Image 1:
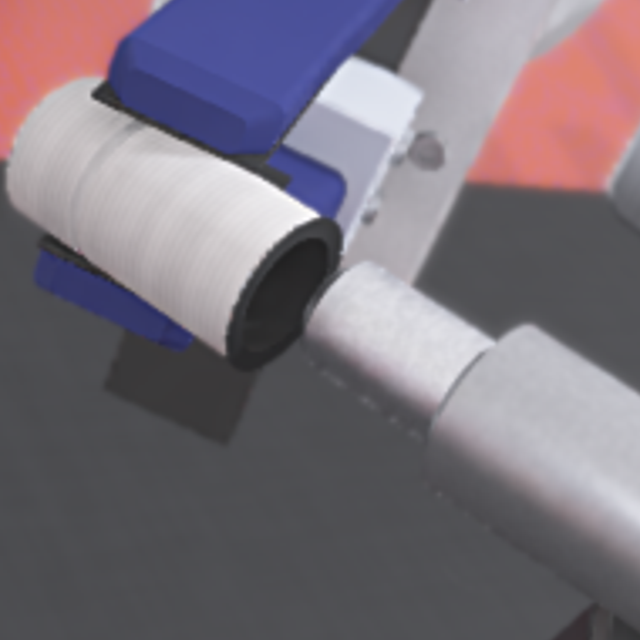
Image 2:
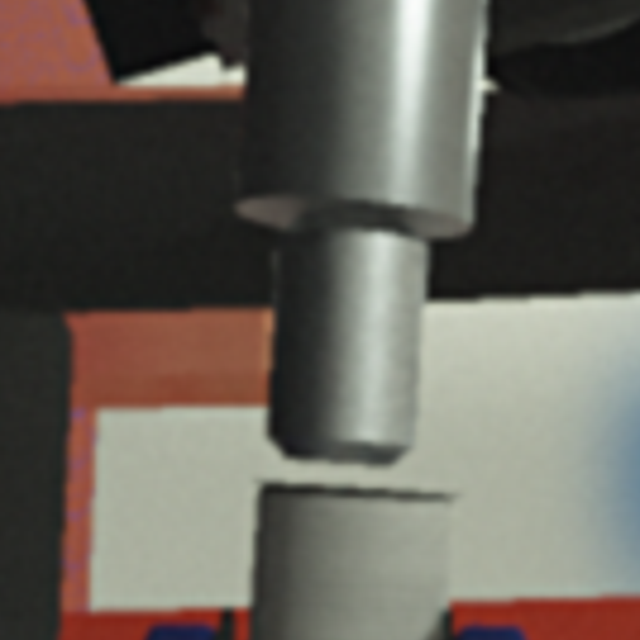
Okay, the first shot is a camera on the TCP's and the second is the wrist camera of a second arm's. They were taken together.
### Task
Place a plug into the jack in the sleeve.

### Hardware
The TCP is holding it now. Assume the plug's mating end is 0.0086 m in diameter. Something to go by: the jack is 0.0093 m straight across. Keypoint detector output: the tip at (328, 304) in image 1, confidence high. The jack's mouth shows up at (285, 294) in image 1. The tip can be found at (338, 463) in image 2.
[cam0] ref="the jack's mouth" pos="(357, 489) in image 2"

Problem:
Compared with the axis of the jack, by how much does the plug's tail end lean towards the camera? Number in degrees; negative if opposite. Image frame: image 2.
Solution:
-1
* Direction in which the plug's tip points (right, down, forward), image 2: [-0.07, 1.00, 0.05]
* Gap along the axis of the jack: 1.5 mm
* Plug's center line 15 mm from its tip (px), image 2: (355, 201)
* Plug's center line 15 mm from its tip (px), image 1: (493, 414)
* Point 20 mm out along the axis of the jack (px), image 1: (514, 445)
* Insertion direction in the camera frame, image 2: [-0.07, 1.00, 0.06]

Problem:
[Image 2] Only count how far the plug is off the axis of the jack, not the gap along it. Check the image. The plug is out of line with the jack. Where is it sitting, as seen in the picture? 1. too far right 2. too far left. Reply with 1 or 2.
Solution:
2

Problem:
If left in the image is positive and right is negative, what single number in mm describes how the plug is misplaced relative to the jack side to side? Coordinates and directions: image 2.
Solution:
+1.2 mm
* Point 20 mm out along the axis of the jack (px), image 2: (380, 153)
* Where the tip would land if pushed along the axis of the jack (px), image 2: (337, 489)
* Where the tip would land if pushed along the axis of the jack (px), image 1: (312, 293)

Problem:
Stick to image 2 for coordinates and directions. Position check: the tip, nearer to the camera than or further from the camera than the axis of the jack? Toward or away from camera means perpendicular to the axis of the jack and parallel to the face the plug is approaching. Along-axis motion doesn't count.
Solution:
Nearer
